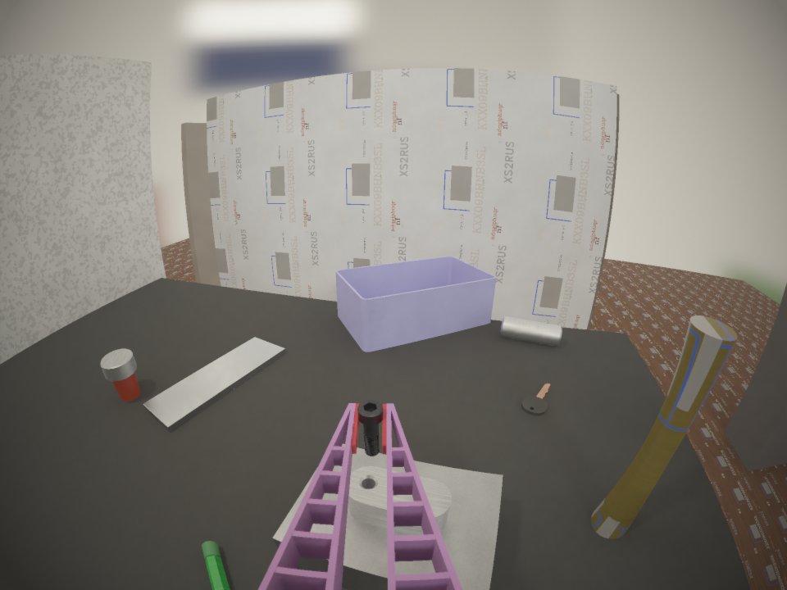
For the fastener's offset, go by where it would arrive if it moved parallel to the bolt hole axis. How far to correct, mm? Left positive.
2.4 mm
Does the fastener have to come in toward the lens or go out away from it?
out
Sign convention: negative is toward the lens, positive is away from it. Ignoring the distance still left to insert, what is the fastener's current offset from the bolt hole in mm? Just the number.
-7.1
